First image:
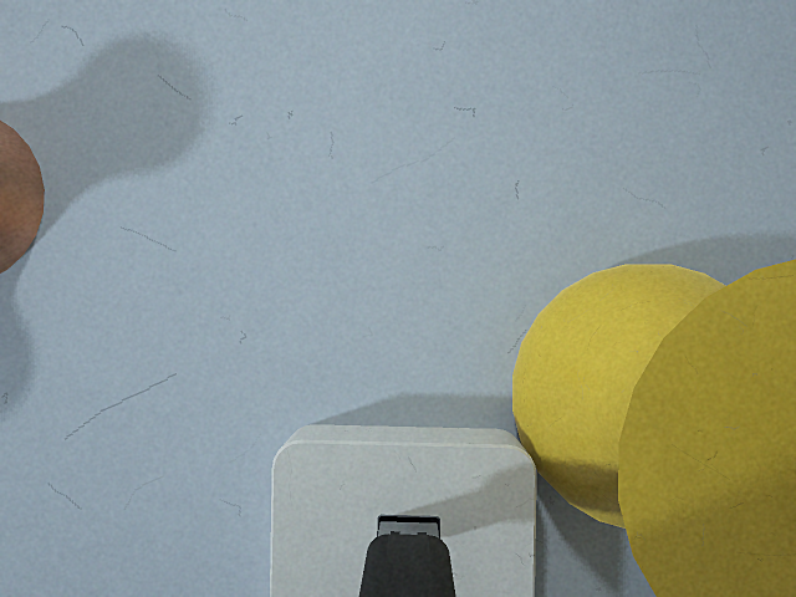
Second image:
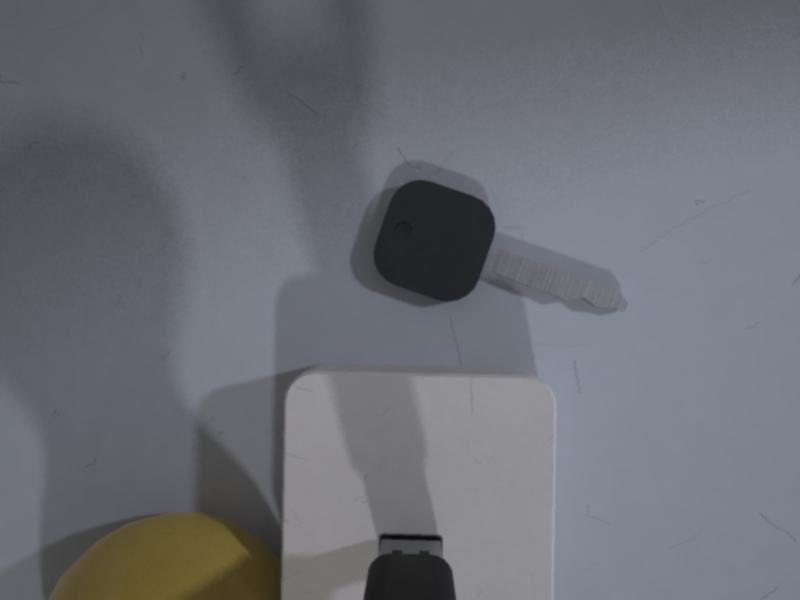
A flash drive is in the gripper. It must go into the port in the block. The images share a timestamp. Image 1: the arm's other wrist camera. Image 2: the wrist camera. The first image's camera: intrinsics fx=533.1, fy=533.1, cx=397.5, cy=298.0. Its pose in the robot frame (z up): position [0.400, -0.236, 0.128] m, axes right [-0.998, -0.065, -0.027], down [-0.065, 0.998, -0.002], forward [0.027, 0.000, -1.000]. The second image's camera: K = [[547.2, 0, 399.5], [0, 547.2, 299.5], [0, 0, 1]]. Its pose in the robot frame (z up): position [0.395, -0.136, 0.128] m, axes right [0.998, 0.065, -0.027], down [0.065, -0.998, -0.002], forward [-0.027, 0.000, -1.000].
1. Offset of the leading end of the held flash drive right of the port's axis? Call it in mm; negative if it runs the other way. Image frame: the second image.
0.0
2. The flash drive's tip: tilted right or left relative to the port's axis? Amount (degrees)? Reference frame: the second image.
0°
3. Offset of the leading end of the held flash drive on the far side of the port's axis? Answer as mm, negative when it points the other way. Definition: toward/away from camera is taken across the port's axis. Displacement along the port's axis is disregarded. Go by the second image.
-0.1
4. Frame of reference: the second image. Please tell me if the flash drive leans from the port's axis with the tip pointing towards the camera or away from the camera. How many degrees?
0°
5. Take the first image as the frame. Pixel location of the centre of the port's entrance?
(408, 529)
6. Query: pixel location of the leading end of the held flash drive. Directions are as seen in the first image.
(408, 532)
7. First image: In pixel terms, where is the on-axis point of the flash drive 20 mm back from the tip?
(407, 583)
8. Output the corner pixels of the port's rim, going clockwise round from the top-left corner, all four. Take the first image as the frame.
(378, 515), (439, 517), (438, 542), (378, 540)
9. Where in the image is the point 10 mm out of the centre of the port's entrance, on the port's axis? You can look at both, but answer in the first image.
(408, 551)
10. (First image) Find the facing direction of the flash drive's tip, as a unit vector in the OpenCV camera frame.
[0.03, 0.00, 1.00]
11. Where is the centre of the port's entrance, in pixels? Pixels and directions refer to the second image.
(410, 548)
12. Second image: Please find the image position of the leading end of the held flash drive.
(410, 550)
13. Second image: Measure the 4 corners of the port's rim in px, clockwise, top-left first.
(379, 534), (441, 536), (441, 561), (379, 559)
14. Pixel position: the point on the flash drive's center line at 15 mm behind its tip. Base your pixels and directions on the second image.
(410, 589)
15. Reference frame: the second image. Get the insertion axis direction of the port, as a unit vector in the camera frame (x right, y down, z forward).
[0.03, 0.00, 1.00]
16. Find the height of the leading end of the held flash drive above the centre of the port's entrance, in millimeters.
1.5 mm
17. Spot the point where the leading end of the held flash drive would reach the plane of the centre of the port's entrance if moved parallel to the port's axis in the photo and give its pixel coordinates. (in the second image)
(410, 547)
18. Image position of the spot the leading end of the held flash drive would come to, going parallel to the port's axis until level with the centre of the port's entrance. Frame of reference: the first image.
(408, 529)
